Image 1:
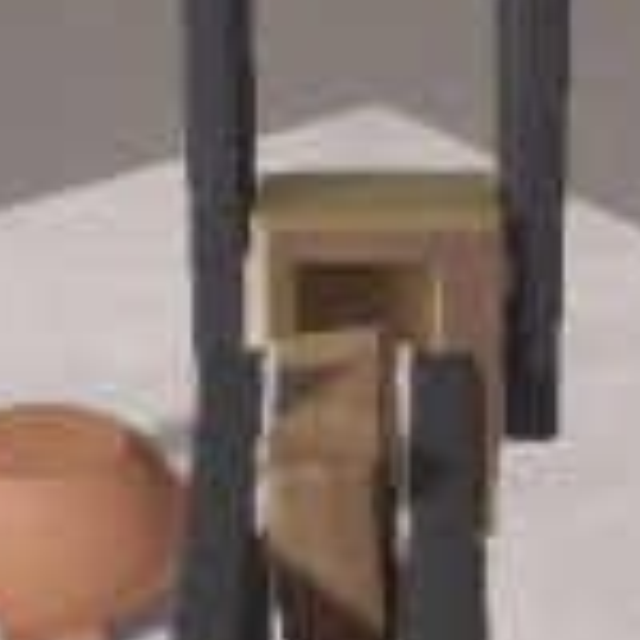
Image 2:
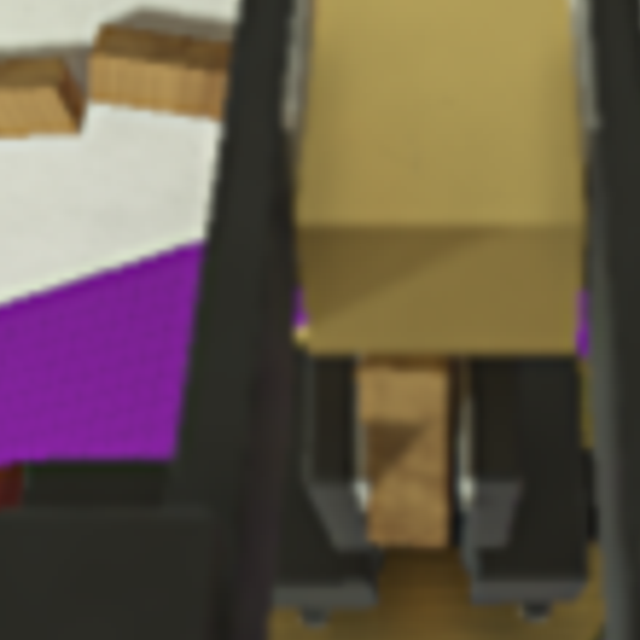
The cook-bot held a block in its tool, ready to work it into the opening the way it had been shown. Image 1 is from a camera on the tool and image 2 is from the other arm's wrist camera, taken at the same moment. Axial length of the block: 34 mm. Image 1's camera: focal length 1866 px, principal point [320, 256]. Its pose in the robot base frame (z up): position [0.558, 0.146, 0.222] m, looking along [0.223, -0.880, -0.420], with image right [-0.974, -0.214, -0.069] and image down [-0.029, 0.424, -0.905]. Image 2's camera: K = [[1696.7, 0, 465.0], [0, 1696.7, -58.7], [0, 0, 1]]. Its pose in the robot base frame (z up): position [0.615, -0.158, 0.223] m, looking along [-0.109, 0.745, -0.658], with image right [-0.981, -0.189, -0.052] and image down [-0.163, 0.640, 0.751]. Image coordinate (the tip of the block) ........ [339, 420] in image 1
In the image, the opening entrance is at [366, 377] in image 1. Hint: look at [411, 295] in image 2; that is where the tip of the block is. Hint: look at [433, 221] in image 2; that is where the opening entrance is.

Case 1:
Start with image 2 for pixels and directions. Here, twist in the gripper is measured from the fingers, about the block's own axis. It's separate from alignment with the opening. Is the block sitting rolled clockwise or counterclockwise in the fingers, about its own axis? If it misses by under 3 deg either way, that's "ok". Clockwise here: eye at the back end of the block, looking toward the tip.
counterclockwise
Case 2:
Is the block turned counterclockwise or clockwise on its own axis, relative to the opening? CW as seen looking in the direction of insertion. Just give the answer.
counterclockwise
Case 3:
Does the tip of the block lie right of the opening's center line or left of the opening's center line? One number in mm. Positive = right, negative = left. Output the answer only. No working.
-2.4
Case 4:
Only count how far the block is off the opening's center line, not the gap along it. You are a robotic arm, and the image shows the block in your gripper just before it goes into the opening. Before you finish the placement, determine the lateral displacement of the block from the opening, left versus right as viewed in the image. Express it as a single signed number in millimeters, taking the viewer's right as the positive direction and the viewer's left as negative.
-2.4 mm
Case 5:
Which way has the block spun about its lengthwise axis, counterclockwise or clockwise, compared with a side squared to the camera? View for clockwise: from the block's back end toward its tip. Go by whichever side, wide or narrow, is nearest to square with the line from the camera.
counterclockwise
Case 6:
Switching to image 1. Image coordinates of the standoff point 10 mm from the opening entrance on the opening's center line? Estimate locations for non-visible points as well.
[365, 413]
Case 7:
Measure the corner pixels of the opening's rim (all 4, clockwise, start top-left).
[292, 263], [438, 263], [437, 487], [296, 487]
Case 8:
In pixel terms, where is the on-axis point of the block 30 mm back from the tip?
[332, 559]
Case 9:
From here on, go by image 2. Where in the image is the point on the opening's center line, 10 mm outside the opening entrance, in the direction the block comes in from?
[434, 285]
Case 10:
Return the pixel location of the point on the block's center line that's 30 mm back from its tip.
[416, 460]
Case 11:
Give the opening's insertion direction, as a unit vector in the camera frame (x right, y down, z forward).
[0.00, -0.77, -0.64]
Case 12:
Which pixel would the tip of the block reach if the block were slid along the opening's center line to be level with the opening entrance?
[408, 220]
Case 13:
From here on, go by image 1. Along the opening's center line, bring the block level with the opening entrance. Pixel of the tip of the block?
[341, 378]
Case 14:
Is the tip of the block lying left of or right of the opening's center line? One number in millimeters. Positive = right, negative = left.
-2.4
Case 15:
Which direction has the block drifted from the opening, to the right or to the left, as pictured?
It has drifted to the left.
